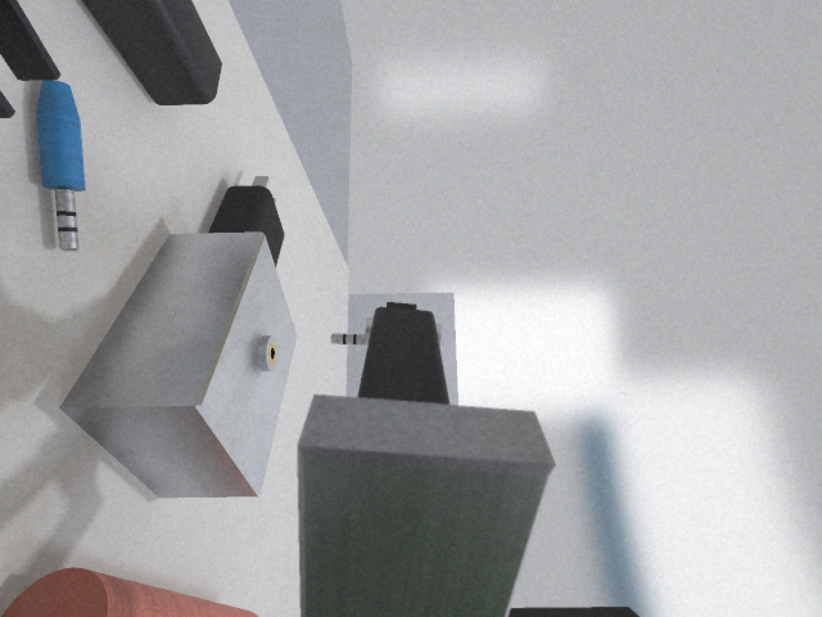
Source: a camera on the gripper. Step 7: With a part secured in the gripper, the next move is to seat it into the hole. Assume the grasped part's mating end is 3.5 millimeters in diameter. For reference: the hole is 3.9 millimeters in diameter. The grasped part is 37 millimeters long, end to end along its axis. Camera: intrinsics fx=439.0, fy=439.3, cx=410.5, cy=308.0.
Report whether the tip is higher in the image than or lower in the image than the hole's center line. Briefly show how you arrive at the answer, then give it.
Tip at (331, 338), hole at (272, 353)
Gap along the axis ≈ 18.5 mm
Pushed straight in, it lands at (276, 339)
Its miss has a component of 13.7 px toward the top of the picture
Scale that way ≈ 3.02 px/mm
Offset = 13.7 / 3.02 = 4.5 mm
So: Higher
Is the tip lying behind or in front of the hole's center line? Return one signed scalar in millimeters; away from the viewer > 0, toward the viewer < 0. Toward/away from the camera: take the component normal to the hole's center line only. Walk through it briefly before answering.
Tip at (331, 338), hole at (272, 353)
Gap along the axis ≈ 18.5 mm
Pushed straight in, it lands at (276, 339)
Its miss has a component of 3.8 px away from the viewer
Scale that way ≈ 0.98 px/mm
Offset = 3.8 / 0.98 = 3.9 mm
So: 3.9
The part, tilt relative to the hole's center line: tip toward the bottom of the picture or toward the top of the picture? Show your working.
Tip at (331, 338)
30 mm back along its center line: (420, 341)
If it were straight, that would be at (420, 337)
The difference has a component of 4.4 px toward the bottom of the picture
At about 3.0 px/mm, that's 4.4 / 3.0 = 1.5 mm
Its back end leans asin(1.5 / 30) = 3° that way, so its tip points toward the top of the picture
So: Up
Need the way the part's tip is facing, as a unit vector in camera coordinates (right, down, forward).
[-1.00, -0.03, 0.04]
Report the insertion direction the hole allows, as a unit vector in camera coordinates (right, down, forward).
[-1.00, 0.02, 0.01]
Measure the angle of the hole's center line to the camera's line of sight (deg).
72
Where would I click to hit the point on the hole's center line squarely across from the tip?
(329, 352)
